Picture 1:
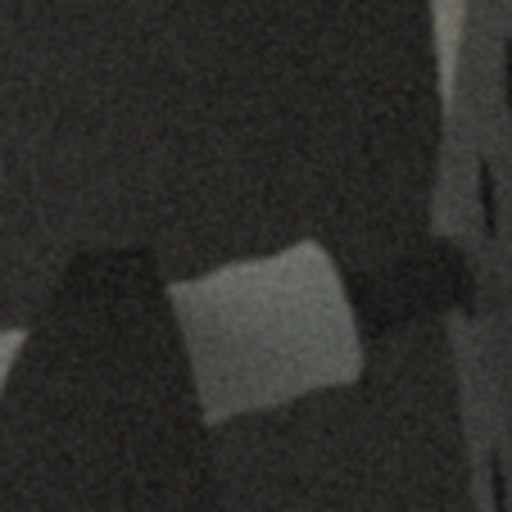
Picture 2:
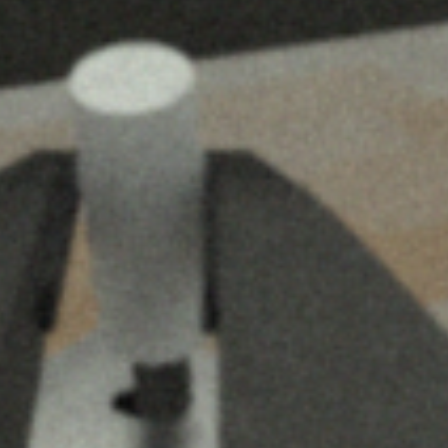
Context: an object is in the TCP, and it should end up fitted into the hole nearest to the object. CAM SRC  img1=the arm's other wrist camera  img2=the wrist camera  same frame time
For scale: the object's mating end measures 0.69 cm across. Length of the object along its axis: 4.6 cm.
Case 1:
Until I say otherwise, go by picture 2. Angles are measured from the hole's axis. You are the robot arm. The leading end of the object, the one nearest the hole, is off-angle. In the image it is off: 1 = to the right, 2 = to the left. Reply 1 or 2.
1
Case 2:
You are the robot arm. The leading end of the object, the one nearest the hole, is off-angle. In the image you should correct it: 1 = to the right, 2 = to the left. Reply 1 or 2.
2
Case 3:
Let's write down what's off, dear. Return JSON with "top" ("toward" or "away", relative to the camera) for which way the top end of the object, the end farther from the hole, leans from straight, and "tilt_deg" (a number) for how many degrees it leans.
{"top": "toward", "tilt_deg": 16}
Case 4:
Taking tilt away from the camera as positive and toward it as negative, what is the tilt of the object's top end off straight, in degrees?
-16°
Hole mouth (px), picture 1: x=466, y=286
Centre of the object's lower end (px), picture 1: x=458, y=269
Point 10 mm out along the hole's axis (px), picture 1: x=361, y=298
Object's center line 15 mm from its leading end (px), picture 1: x=308, y=318
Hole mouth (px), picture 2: x=139, y=402
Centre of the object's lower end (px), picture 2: x=164, y=402
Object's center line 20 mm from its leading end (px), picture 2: x=151, y=274
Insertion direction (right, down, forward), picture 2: [0.00, 0.95, 0.31]
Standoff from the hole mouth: 1.1 mm
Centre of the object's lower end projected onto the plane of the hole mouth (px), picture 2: x=164, y=409
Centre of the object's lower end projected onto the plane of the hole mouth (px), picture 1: x=469, y=268
